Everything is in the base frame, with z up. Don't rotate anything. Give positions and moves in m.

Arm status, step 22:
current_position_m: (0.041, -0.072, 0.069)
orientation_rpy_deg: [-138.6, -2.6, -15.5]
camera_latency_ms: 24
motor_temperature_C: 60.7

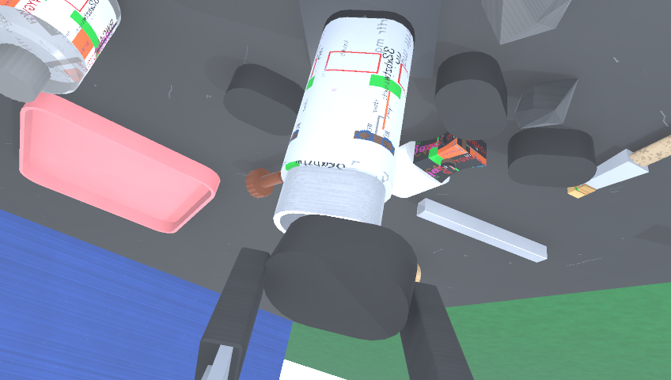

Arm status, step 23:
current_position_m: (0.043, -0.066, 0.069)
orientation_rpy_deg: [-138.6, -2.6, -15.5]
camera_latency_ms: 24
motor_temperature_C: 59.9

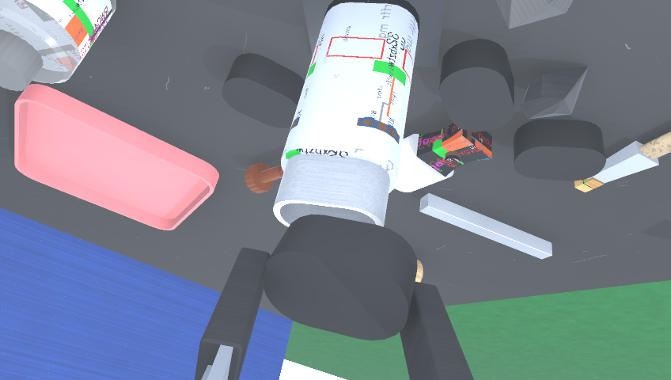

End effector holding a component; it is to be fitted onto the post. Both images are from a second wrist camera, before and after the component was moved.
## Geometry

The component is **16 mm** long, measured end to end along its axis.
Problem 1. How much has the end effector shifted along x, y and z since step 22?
(0.002, 0.006, 0.000)

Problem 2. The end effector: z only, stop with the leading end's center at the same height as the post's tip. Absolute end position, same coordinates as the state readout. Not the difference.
(0.043, -0.066, 0.059)

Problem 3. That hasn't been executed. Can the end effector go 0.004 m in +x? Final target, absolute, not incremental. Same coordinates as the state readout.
(0.047, -0.066, 0.069)

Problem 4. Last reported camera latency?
24 ms
